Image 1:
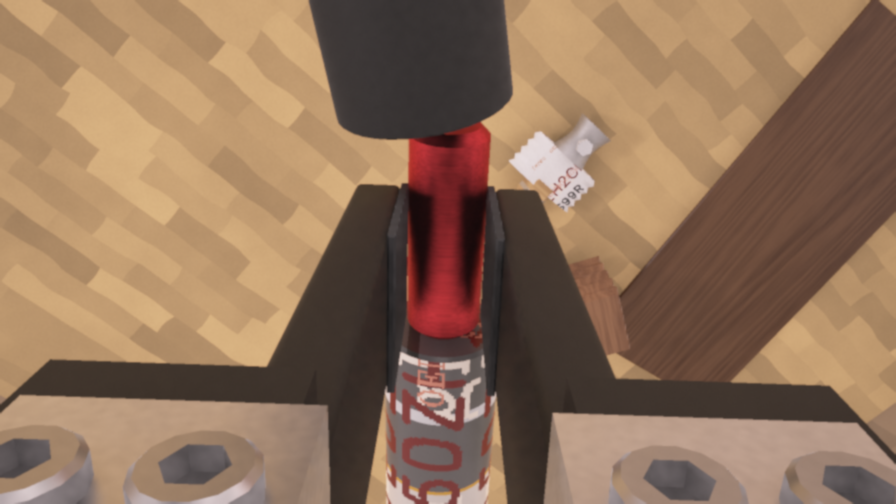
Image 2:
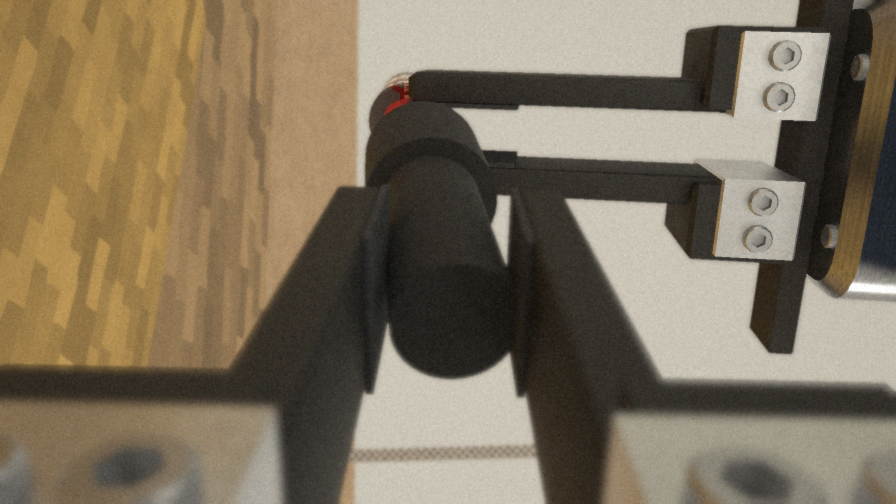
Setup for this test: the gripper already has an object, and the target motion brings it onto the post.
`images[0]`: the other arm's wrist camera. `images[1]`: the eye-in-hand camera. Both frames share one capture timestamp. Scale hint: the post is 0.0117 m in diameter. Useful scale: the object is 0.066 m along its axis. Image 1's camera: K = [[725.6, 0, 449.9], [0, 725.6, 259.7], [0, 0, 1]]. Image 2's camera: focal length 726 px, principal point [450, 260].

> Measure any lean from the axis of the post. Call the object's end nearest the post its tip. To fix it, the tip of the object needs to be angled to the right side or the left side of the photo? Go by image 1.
It needs to be angled to the left side.
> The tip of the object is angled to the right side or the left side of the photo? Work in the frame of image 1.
It is angled to the right side.
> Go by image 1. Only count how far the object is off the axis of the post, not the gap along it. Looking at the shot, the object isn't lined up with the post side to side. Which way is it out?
Left
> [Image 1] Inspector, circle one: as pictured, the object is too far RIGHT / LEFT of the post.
Left
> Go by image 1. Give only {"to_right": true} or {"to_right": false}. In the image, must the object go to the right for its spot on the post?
{"to_right": true}
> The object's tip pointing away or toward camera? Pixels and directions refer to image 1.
away
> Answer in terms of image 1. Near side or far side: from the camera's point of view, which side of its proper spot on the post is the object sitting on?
Near side
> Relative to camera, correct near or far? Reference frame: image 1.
Far
